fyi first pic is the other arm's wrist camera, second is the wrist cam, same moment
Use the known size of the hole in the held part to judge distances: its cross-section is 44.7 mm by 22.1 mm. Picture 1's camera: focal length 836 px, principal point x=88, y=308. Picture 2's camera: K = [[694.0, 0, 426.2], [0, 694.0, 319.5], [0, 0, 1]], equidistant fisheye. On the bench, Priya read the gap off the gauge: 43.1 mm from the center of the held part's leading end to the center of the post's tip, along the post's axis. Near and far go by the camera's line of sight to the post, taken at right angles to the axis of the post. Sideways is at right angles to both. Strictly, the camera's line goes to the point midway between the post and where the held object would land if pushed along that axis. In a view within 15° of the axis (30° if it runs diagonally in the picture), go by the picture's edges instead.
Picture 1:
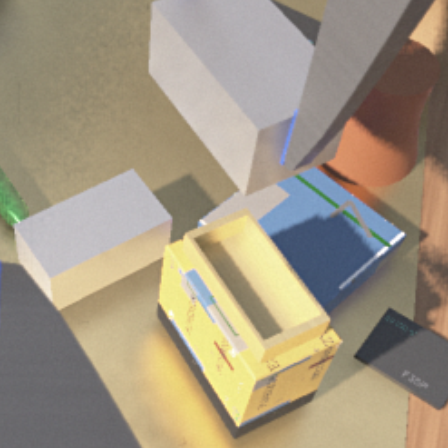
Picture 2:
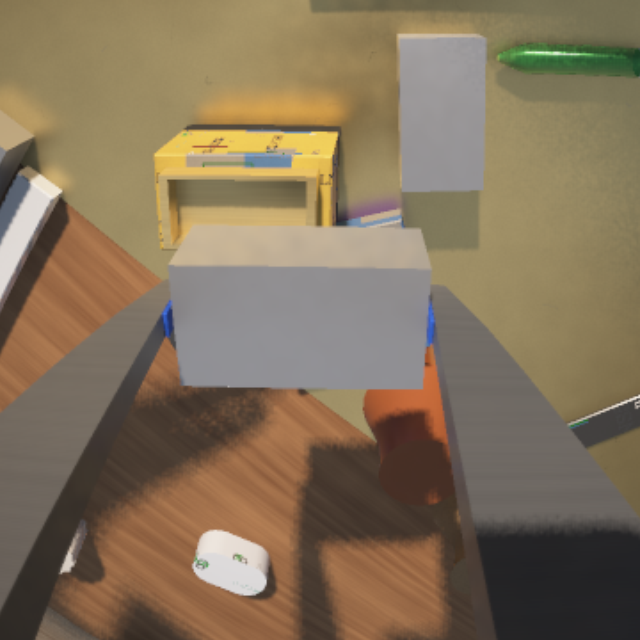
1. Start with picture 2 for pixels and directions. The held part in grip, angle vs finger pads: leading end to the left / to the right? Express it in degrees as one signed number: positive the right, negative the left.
-1
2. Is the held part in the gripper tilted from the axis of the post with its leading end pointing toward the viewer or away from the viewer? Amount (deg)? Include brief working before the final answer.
If it were straight, the held part would be seen about 24° from end-on
It's seen about 24° from end-on
Its tail end leans 24 - 24 = 0°
=> 0°
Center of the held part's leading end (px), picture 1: x=237, y=114
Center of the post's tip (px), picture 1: x=255, y=275
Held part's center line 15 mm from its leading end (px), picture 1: x=245, y=69
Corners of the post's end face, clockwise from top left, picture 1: x=184, y=233, x=246, y=207, x=330, y=319, x=264, y=350
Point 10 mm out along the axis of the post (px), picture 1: x=261, y=255
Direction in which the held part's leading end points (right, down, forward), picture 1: [0.02, 0.53, 0.85]
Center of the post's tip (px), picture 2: x=236, y=213
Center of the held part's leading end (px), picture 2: x=305, y=282
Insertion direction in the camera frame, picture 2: [-0.07, -0.45, 0.89]
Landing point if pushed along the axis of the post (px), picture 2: x=319, y=218
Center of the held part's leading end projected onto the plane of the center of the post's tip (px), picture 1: x=217, y=216
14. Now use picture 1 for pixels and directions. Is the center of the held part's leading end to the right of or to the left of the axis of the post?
Left
